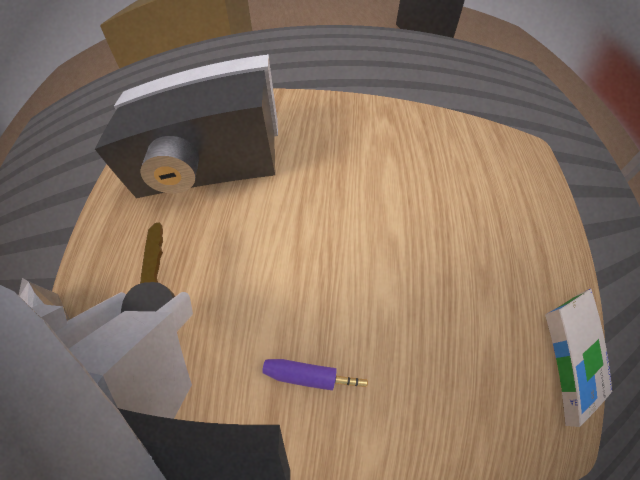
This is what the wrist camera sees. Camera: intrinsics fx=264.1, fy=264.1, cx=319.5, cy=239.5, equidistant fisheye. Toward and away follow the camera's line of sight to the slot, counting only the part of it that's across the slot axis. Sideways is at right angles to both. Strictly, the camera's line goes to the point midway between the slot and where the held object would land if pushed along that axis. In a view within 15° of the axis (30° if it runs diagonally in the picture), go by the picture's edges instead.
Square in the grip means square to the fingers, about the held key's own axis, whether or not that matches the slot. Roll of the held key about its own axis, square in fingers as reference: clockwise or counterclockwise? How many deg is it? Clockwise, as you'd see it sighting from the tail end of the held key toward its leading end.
Counterclockwise, 0.1°
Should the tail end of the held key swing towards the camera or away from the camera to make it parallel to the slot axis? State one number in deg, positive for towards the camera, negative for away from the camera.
-3.1
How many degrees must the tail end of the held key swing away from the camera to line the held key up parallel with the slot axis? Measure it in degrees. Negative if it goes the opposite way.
+3.1
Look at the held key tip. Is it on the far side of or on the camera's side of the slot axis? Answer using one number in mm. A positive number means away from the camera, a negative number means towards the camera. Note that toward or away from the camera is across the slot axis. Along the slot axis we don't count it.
+1.1
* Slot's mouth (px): (167,176)
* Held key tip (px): (158,224)
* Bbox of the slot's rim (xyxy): [158, 172, 176, 179]
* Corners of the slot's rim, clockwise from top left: (158,175), (174,172), (176,176), (161,179)
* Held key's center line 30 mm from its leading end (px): (149,287)
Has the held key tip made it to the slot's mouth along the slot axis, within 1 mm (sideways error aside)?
No
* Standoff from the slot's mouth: 26.8 mm
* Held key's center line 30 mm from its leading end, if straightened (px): (149,288)
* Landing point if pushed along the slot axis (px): (168,177)
